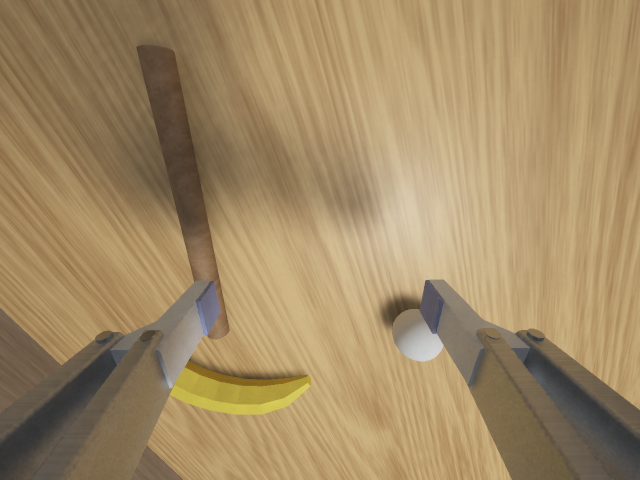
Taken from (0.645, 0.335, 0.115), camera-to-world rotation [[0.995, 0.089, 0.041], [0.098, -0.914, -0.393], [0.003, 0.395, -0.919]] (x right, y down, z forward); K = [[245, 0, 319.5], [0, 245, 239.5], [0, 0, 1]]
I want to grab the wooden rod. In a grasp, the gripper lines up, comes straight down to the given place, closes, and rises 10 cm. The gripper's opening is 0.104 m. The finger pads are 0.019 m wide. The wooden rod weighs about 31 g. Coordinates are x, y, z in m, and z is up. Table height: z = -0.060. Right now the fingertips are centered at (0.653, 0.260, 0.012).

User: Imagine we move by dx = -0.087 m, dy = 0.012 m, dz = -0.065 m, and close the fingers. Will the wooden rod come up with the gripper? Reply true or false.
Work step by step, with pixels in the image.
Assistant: Open fingertips: (127, 218) and (272, 218)
Their height above the table: 0.007 m
Way in: clear.
The fingers overlap it by 0.011 m from their tips.
Width at the pads: 0.018 m
Once gripped, the pads press on it head-on.
Weight: about 31 g
Center of mass: (194, 223), 0.002 m horizontally from the middle of where it's gripped
The pads can hold that.
Answer: true

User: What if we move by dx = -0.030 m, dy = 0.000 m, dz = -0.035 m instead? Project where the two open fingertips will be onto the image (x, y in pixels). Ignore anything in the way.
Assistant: (191, 259) and (355, 258)

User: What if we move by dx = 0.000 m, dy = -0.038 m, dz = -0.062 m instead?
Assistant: (250, 288) and (379, 288)

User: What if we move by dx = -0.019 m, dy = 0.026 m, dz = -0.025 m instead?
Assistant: (196, 227) and (383, 227)

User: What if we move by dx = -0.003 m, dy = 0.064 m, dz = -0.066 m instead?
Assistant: (245, 153) and (404, 153)
